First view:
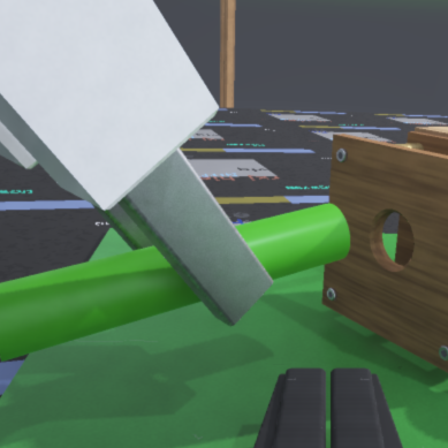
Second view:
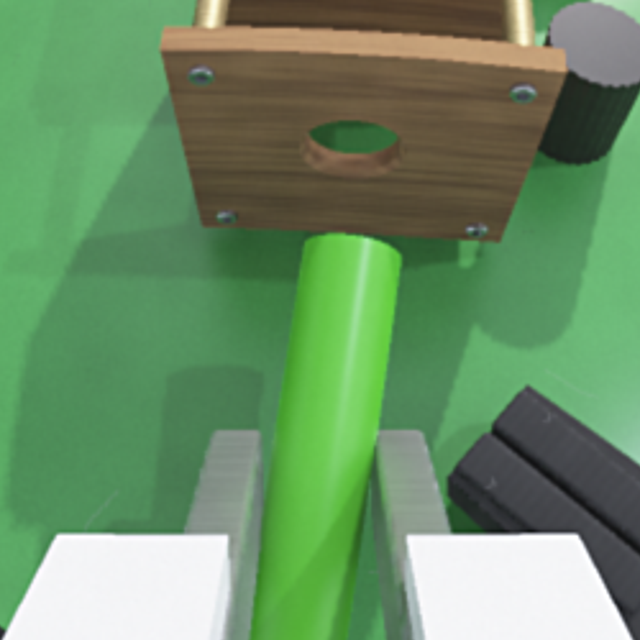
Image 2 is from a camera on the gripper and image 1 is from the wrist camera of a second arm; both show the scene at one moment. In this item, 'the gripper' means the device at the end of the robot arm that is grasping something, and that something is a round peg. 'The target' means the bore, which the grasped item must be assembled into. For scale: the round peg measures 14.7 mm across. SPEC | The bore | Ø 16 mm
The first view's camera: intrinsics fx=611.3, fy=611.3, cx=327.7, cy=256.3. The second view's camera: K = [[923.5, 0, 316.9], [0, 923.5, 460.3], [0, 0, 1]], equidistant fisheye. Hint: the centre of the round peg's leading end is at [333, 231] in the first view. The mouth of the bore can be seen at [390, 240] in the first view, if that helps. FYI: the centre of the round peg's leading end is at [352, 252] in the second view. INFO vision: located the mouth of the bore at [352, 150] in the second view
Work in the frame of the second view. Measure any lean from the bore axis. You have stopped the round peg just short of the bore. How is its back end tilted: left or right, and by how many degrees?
Left, 5.5°

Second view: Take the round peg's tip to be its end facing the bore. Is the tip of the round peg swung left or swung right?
It's swung right.

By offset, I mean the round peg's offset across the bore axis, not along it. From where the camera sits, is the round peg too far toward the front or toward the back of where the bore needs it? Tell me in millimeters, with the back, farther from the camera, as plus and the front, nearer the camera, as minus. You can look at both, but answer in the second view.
-6 mm

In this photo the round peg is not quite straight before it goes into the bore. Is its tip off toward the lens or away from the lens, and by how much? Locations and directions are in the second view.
Toward the lens, 7.6°

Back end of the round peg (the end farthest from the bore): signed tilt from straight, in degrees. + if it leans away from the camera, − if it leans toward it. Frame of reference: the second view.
7.6°

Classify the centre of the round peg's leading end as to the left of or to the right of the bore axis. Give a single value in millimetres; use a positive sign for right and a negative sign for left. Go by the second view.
1

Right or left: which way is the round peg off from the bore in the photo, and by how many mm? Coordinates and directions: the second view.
Right, 1 mm

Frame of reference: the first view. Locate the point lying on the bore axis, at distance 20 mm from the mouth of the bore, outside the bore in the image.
[336, 250]

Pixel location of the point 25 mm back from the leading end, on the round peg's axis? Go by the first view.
[245, 255]

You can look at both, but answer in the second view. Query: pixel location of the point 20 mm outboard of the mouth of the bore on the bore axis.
[347, 257]

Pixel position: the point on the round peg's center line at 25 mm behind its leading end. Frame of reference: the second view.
[328, 415]

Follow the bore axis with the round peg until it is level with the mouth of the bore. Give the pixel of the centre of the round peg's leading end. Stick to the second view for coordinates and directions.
[357, 132]

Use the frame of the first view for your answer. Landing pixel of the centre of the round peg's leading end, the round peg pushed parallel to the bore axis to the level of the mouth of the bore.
[394, 221]

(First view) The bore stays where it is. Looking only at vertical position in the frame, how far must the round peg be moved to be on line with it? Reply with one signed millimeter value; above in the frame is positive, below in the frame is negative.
-5 mm

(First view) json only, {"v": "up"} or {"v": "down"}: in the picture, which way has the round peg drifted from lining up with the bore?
{"v": "up"}
